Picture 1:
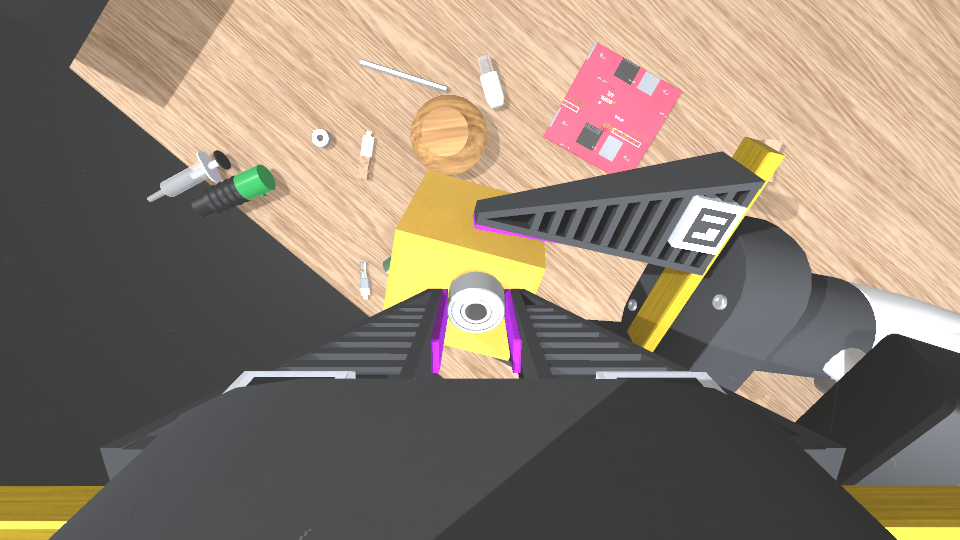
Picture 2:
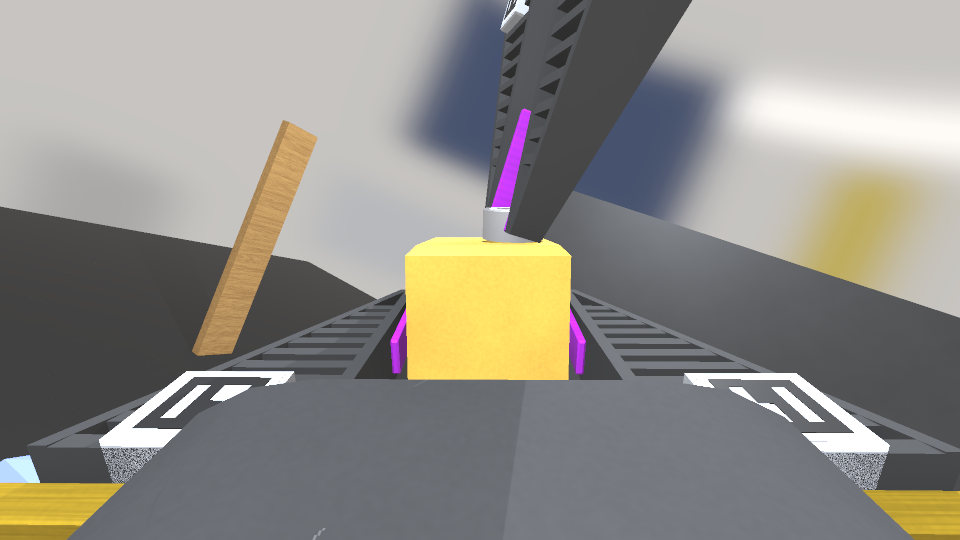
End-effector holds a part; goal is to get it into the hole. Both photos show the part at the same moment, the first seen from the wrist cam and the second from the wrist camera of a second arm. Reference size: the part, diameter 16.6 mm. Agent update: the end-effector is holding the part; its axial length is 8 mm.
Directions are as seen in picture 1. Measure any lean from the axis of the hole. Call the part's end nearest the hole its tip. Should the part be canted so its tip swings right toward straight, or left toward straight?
Right
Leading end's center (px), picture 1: (476, 294)
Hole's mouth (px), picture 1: (476, 293)
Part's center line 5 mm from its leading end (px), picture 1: (476, 305)
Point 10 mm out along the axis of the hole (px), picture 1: (473, 314)
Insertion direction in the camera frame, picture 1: [0.10, -0.55, 0.83]
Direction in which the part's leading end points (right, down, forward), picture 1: [0.01, -0.56, 0.83]
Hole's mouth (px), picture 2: (512, 241)
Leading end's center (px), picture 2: (512, 238)
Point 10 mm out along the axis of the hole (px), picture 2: (512, 204)
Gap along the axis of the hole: 0.8 mm
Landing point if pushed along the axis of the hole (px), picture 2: (512, 241)
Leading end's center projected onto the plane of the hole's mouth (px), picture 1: (476, 292)
